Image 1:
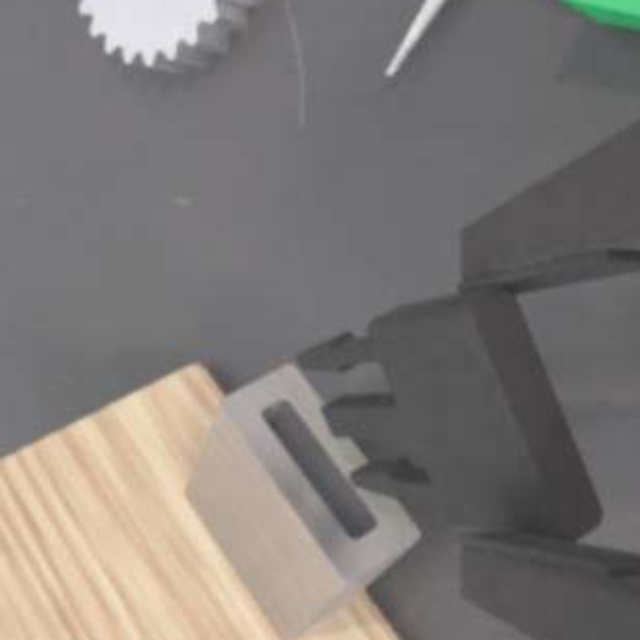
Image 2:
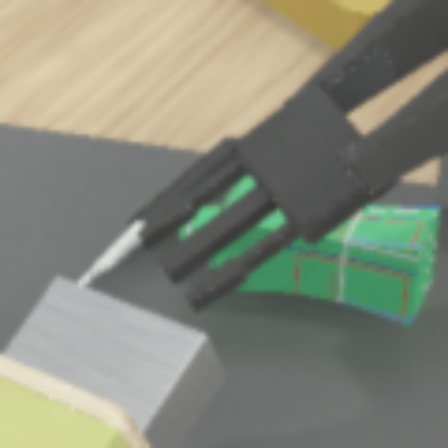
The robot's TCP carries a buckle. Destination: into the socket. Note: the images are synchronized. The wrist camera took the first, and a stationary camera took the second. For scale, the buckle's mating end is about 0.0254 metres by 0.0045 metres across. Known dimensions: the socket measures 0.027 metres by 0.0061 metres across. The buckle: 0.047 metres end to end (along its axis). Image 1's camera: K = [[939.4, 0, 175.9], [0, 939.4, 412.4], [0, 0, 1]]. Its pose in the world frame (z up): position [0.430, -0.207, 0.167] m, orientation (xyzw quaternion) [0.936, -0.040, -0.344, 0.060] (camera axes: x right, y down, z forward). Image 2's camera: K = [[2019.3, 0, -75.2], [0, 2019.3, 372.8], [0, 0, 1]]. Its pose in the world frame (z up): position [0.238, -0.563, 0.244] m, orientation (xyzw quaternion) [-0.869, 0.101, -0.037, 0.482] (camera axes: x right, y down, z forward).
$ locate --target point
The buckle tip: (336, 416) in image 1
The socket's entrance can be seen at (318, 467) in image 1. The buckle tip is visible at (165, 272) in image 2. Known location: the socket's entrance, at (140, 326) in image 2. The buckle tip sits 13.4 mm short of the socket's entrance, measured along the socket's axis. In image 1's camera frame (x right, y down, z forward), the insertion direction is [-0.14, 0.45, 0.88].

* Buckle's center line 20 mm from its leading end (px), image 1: (404, 416)
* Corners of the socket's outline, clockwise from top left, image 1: (258, 411), (286, 396), (381, 525), (352, 542)
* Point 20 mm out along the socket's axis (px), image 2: (192, 248)
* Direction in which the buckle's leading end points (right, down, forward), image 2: [-0.80, 0.59, 0.11]
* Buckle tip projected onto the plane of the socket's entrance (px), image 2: (130, 324)
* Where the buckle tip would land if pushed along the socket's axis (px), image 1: (312, 451)
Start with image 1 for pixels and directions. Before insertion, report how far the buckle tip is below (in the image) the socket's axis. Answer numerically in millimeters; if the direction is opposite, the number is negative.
-2.8
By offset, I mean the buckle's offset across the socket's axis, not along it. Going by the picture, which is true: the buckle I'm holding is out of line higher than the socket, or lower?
higher
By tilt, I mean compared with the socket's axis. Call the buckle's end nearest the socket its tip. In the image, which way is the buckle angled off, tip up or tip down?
Tip up
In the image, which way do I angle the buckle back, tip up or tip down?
Tip down
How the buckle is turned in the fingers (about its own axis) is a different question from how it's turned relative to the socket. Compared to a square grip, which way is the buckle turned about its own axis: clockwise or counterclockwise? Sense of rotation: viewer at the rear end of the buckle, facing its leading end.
Counterclockwise
